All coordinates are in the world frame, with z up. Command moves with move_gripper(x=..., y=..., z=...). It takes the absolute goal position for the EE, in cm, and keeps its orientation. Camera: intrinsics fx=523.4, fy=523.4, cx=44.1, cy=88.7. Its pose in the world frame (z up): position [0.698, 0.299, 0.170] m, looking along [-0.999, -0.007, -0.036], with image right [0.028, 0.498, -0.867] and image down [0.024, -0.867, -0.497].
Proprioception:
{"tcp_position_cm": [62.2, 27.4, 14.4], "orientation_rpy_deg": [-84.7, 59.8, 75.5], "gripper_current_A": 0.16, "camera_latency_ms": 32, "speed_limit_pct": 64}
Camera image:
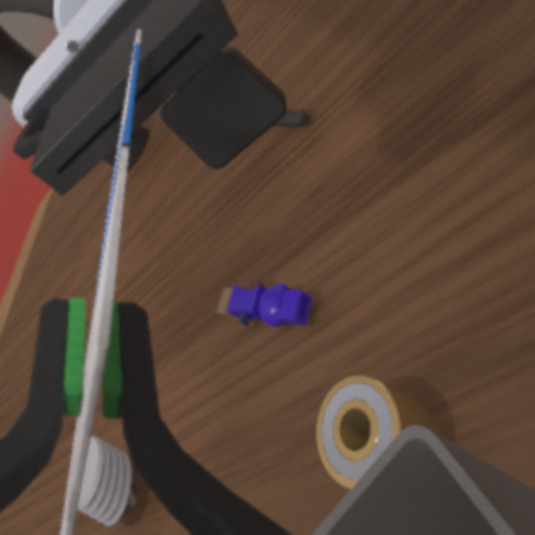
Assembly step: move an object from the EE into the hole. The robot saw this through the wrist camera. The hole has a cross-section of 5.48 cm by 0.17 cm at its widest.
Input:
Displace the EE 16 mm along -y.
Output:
move_gripper(x=62.2, y=25.8, z=14.4)
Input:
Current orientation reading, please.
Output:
[-84.7, 59.8, 75.5]
